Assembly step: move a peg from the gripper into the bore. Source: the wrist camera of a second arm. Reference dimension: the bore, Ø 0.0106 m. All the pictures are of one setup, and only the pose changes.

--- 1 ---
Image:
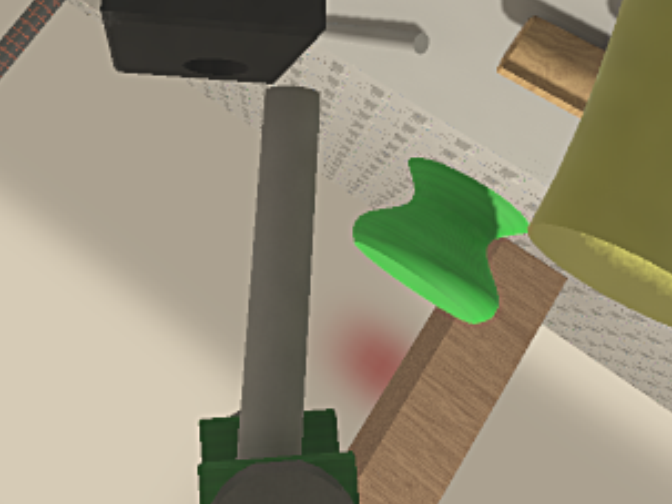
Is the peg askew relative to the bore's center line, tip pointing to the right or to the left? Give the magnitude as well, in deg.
2° right
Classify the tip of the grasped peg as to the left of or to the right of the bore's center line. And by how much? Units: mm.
12.7 mm right

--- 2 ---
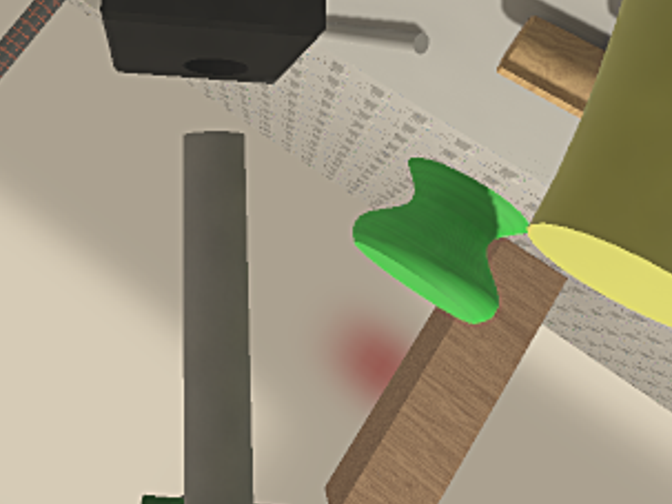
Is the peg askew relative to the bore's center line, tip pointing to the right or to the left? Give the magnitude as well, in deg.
4° left
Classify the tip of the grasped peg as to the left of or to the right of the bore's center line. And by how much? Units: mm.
0.2 mm right

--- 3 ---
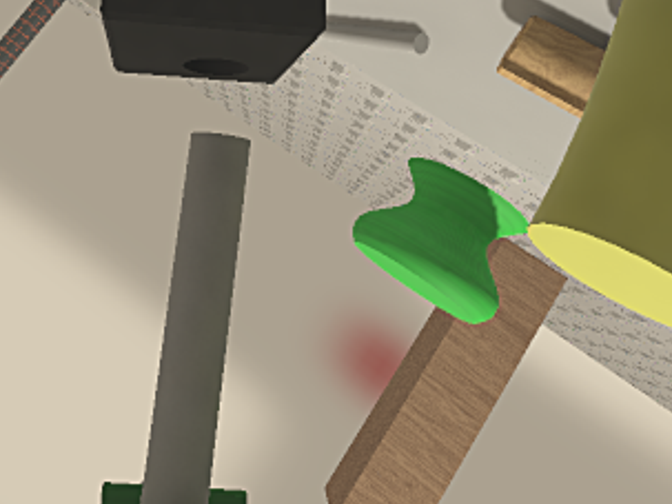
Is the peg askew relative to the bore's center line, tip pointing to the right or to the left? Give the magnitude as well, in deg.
4° right
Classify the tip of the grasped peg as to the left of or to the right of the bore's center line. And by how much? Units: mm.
1.4 mm right

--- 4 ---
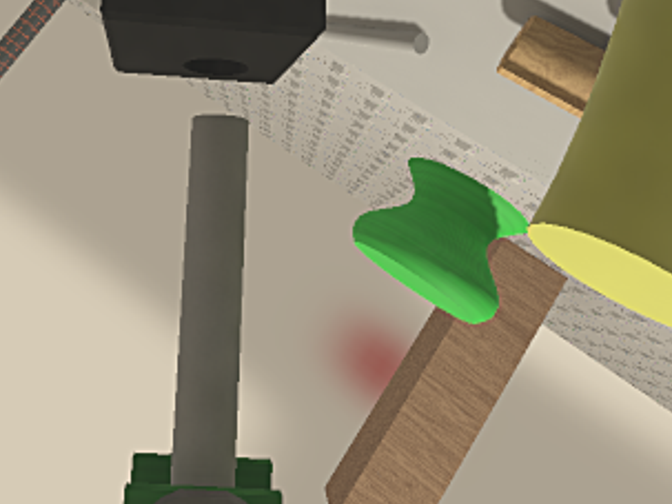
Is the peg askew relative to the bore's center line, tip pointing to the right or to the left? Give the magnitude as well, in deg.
0°
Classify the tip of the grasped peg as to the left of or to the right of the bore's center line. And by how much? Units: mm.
1.2 mm right

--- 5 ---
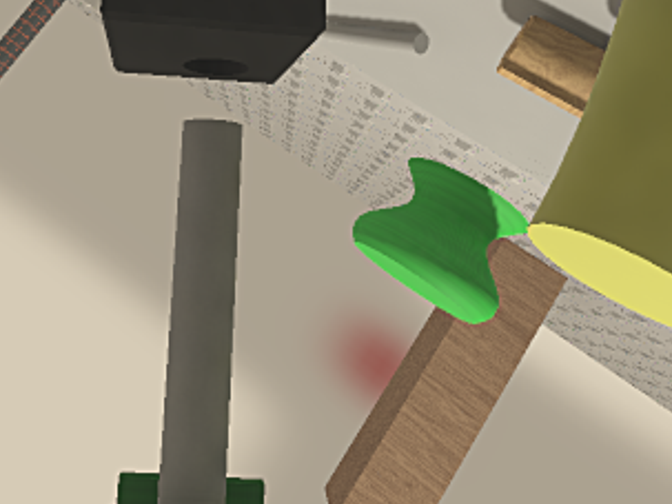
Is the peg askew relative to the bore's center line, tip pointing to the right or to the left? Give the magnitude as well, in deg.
0°
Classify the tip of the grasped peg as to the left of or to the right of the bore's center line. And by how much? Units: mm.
0.0 mm

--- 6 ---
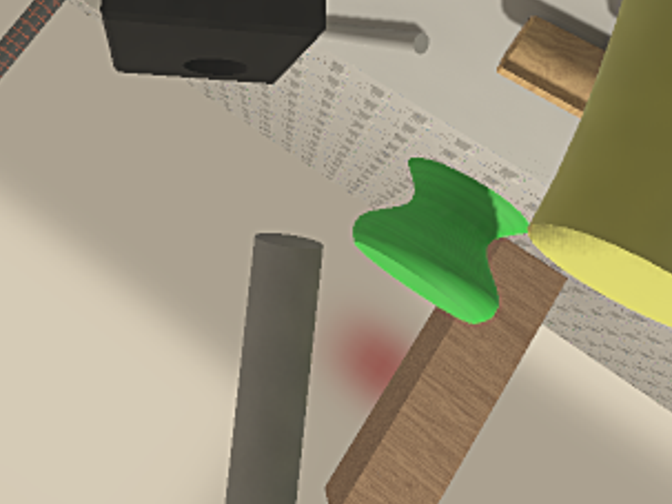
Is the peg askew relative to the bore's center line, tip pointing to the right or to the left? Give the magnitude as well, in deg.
4° right
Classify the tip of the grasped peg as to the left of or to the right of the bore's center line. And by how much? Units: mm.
11.8 mm right

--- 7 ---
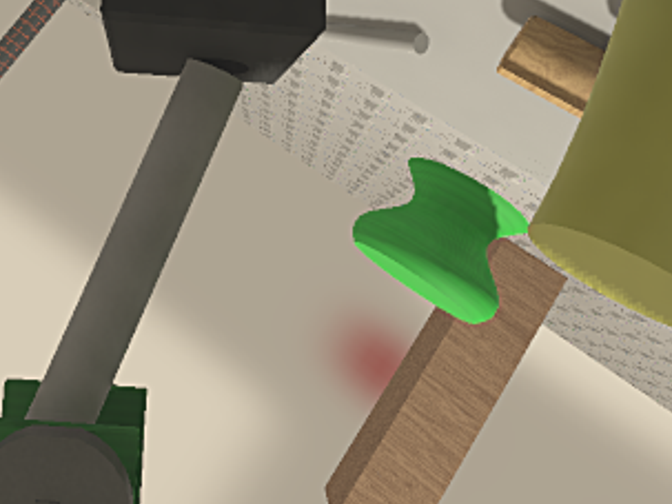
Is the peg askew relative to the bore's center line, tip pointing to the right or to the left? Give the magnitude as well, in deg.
21° right

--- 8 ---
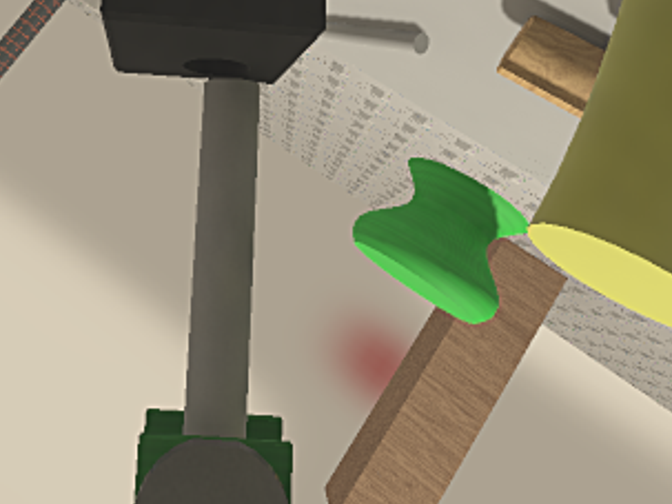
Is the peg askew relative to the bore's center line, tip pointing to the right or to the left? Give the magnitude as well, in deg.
0°
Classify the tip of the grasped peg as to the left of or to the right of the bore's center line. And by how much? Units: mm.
2.8 mm right
